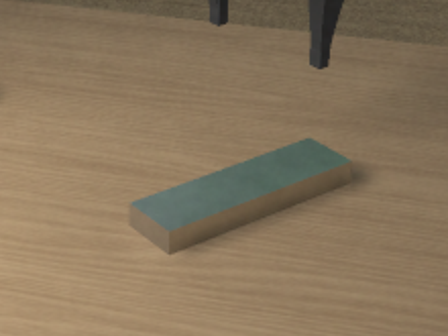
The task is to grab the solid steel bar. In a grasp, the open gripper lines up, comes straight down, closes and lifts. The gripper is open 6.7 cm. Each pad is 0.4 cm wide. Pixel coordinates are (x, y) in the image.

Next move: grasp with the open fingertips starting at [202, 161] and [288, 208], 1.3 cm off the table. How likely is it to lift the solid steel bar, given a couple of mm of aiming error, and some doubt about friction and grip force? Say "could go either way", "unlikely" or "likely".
could go either way
